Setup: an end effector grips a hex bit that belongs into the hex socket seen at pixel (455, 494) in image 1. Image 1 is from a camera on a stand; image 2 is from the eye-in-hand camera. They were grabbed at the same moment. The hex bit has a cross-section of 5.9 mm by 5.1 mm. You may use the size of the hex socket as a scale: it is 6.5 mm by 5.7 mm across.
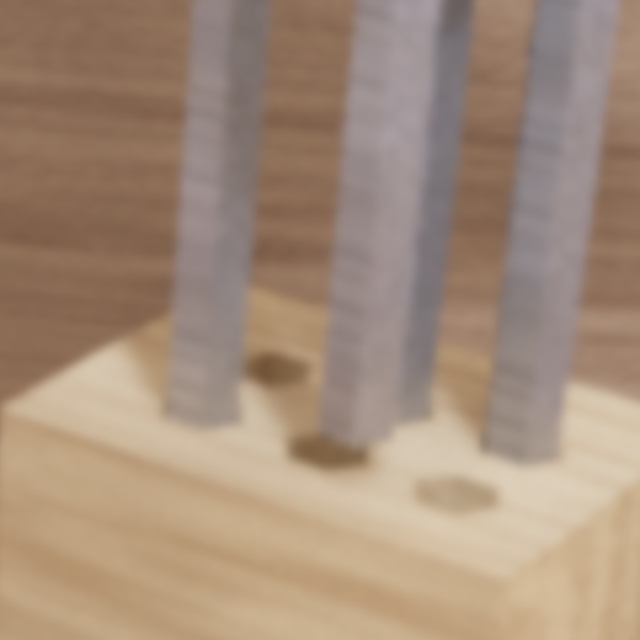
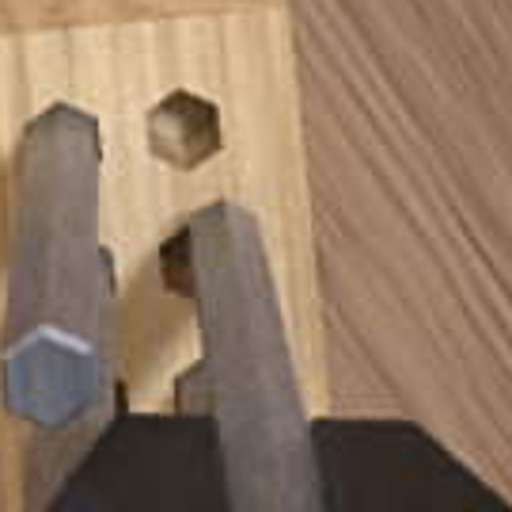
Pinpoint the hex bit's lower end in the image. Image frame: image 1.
(357, 431)

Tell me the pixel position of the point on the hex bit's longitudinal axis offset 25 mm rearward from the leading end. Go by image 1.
(391, 79)

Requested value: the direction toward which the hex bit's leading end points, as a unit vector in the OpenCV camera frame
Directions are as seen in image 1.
[-0.02, 0.88, 0.48]

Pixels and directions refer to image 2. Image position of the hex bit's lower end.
(222, 233)

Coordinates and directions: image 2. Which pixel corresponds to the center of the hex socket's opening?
(183, 130)

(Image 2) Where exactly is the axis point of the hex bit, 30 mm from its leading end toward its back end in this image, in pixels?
(257, 424)

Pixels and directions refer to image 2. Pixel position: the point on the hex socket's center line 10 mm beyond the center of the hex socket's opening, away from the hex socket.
(190, 174)

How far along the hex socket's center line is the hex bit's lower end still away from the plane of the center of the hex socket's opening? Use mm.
3.4 mm

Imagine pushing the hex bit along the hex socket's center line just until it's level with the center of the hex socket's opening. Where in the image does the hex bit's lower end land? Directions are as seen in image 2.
(219, 217)

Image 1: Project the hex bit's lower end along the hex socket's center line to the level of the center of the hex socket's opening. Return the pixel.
(352, 475)

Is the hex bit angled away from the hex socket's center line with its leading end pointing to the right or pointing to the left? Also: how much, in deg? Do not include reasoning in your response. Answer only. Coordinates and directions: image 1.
0°

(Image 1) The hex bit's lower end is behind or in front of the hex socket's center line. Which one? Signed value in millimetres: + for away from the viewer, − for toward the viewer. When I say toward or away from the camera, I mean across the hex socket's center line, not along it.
1.3

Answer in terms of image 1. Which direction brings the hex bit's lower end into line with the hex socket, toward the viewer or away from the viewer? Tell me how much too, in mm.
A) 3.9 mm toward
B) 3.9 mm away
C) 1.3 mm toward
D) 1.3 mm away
C
